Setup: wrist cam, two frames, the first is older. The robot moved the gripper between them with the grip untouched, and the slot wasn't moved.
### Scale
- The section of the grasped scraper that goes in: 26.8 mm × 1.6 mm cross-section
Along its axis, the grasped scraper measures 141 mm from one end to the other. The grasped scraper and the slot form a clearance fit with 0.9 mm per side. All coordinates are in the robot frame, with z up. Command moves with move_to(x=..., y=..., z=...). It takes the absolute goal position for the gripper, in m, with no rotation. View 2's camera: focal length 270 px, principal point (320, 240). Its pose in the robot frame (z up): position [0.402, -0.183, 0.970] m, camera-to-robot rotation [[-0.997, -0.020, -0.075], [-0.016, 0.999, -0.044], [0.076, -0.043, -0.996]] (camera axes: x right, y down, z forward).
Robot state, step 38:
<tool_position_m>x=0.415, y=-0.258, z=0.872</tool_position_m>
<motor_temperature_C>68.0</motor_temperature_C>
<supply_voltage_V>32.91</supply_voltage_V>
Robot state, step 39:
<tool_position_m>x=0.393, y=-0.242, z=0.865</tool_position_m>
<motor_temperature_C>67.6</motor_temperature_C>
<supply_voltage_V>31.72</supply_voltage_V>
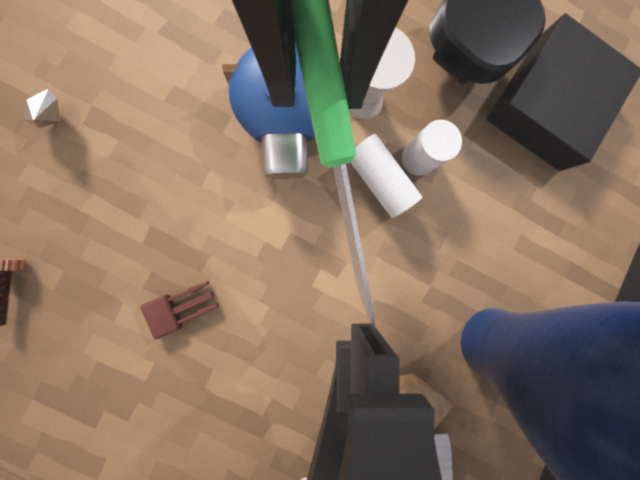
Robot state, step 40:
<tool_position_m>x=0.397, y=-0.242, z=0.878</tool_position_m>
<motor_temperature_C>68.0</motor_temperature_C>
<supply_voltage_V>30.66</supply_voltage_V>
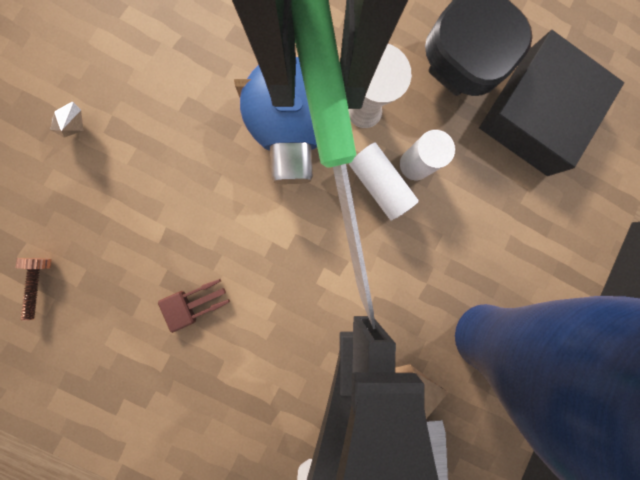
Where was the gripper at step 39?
x=0.393, y=-0.242, z=0.865
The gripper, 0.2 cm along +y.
move_to(x=0.397, y=-0.240, z=0.878)
